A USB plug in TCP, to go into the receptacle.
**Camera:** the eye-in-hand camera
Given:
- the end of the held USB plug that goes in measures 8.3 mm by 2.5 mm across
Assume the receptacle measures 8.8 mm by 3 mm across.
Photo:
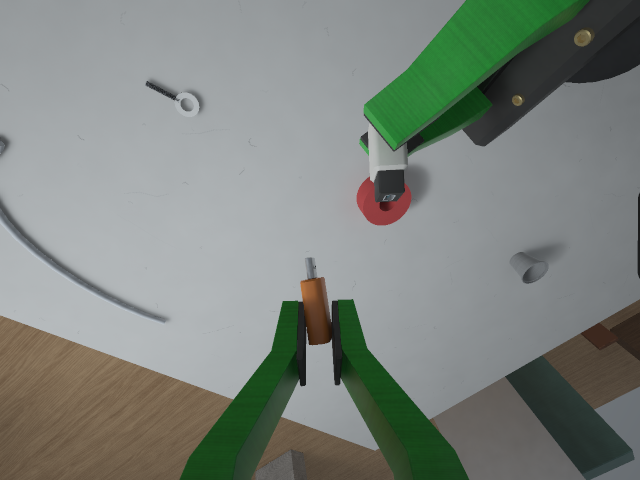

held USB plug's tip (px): x=309, y=257
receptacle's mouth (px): x=389, y=197
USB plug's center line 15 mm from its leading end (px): x=316, y=302
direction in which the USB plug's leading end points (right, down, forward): [-0.15, -0.98, 0.11]
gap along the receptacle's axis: 21.3 mm
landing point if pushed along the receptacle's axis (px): x=308, y=195
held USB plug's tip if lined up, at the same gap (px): x=391, y=256
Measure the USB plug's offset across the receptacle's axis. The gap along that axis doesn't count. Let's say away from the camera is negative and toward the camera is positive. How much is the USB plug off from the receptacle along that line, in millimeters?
+9.9 mm
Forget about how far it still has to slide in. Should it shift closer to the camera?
No
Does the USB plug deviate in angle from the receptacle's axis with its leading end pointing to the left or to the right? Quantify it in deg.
left, 7 degrees
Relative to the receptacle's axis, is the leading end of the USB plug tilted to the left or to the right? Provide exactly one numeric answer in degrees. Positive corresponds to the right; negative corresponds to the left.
-7
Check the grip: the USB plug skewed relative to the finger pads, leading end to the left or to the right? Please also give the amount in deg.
left, 7 degrees
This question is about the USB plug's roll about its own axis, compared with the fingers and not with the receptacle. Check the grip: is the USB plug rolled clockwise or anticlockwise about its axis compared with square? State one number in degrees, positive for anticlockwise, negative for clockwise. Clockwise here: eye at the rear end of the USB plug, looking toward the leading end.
8
